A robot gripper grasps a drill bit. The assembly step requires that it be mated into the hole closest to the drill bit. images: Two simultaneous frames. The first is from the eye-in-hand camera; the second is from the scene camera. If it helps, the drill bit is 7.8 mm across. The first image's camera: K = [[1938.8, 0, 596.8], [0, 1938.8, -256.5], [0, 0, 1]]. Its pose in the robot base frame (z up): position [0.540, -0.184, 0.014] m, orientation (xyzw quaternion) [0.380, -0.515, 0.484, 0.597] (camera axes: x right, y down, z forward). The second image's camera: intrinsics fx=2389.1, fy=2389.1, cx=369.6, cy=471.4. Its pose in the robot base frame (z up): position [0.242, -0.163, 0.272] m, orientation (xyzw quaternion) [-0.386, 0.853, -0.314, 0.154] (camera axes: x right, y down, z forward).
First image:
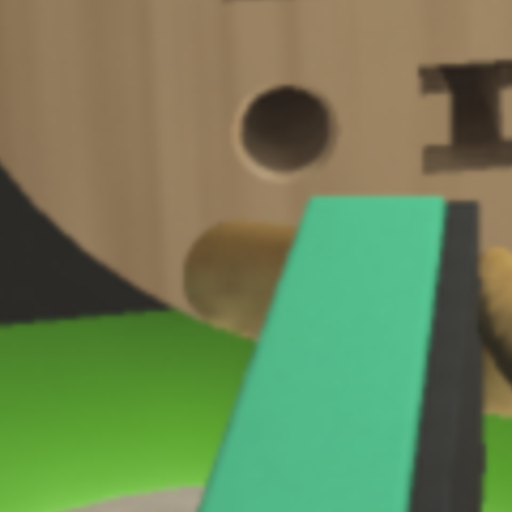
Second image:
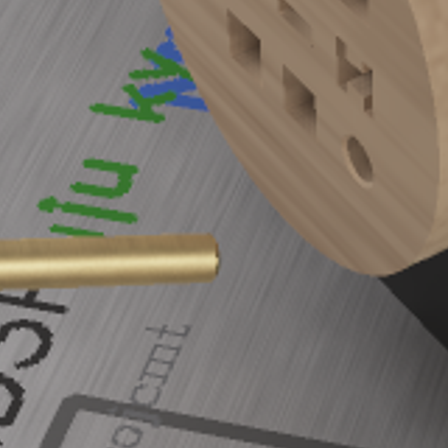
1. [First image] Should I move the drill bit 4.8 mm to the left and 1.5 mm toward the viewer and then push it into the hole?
Not yet. That move goes the wrong way. Tilt the drill bit's tail end 13.2° to the left and 17.7° away from the viewer, pivoting on its leading end. Move the drill bit 4.8 mm to the right and 1.5 mm toward the viewer. Then push it straight in.
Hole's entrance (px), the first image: [285, 131]
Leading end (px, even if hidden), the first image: [232, 273]
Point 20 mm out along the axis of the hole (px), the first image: [292, 210]
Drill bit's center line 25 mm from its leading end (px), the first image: [319, 292]
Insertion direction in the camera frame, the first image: [-0.19, -0.11, 0.98]
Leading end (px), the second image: [214, 257]
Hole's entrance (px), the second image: [357, 161]
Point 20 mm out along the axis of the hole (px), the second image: [250, 209]
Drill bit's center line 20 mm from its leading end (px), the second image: [89, 261]
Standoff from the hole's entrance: 28.0 mm
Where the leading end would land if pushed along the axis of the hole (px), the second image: [363, 188]
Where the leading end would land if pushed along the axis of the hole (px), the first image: [232, 153]
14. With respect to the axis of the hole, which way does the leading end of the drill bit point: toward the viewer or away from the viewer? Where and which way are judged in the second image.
Toward
